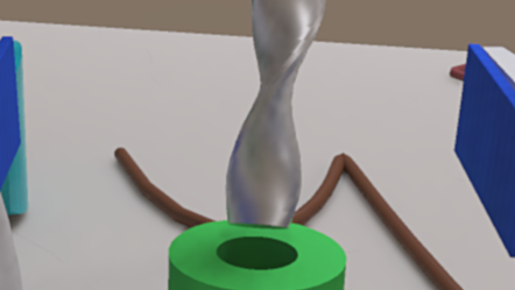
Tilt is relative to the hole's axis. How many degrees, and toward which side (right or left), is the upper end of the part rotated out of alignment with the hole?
5° to the right
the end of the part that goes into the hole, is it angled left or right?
left
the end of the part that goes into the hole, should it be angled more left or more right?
right
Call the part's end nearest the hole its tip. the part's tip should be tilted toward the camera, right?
no
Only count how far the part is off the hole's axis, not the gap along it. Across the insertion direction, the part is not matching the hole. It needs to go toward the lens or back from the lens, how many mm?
Toward the lens, 1.5 mm.
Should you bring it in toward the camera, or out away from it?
In toward the camera
